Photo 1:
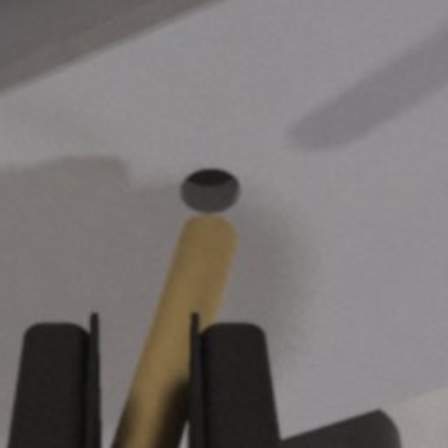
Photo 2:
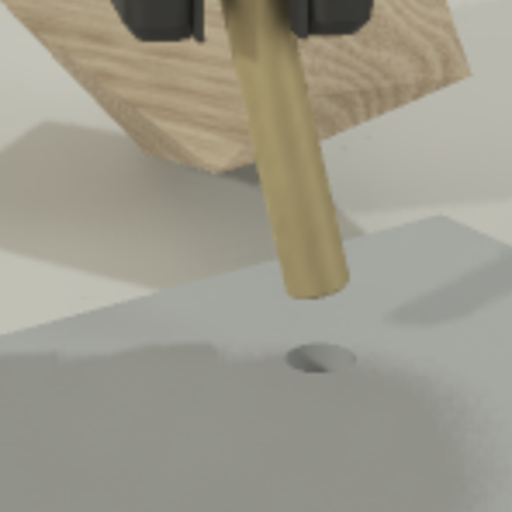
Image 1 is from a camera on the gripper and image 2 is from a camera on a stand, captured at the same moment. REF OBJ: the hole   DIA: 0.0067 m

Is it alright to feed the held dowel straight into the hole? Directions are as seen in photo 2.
Not yet. Tilt the held dowel's rear end 13 degrees right and 5 degrees toward the camera, pivoting on its leading end. Then slide it straight in.
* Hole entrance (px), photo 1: x=210, y=191
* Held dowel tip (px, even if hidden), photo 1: x=210, y=234
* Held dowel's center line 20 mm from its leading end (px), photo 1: x=172, y=357
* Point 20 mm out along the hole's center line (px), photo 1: x=215, y=328
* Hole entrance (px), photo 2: x=320, y=358
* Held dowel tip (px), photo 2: x=319, y=289
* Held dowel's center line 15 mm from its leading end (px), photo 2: x=283, y=133
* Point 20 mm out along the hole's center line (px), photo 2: x=324, y=152
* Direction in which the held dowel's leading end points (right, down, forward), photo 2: [0.20, 0.96, 0.19]
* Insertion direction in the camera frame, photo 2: [-0.03, 0.96, 0.28]
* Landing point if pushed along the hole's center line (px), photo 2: x=318, y=358
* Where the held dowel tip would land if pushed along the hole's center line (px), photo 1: x=208, y=190
